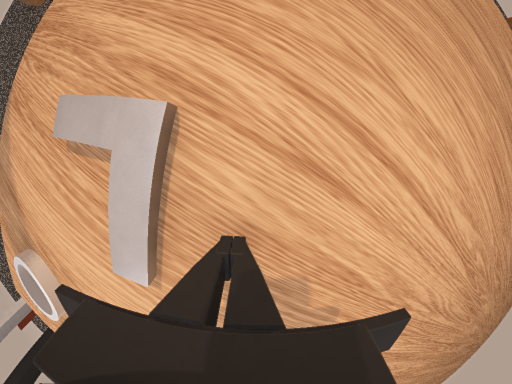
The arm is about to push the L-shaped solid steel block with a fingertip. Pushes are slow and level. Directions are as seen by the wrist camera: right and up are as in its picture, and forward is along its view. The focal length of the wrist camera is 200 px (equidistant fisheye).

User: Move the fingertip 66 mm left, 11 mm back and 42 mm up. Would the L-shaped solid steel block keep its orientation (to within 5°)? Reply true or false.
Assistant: true

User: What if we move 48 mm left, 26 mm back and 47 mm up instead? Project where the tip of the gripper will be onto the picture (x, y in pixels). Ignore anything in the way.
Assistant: [132, 164]
